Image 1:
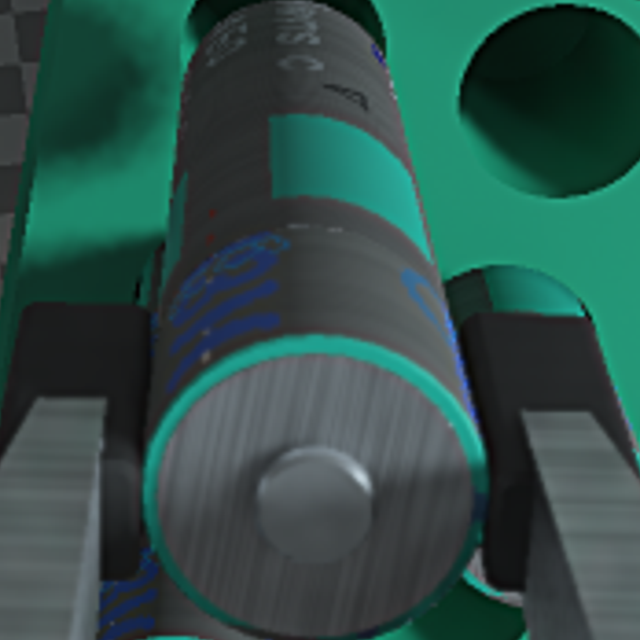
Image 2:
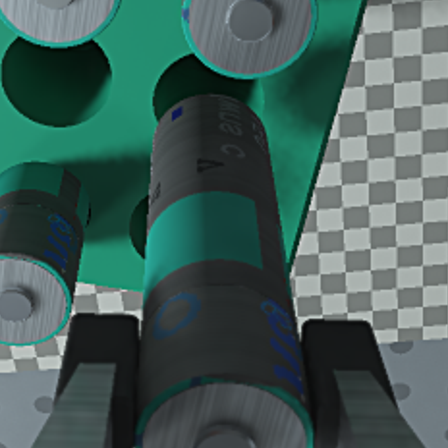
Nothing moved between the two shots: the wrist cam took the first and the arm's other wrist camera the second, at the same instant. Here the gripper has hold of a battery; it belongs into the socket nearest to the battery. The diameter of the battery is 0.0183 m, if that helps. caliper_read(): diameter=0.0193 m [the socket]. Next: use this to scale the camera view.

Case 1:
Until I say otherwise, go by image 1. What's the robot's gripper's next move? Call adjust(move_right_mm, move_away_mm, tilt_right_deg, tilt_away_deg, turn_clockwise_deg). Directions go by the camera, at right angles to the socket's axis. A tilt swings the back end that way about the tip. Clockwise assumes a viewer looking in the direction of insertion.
adjust(0.0, 0.4, 0, 0, 0)
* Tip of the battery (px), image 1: [287, 100]
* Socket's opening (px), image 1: [283, 53]
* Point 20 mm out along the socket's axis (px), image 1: [288, 124]
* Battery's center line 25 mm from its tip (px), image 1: [294, 210]
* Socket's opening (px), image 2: [208, 102]
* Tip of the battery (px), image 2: [209, 144]
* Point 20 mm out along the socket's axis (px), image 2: [210, 157]
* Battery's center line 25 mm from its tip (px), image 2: [213, 230]
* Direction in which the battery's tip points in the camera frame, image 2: [0.03, -0.46, 0.89]
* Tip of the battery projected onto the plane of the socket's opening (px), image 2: [208, 104]
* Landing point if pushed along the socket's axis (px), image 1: [283, 48]

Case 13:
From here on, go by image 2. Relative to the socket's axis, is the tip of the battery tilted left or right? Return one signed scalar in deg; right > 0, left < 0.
-0.1
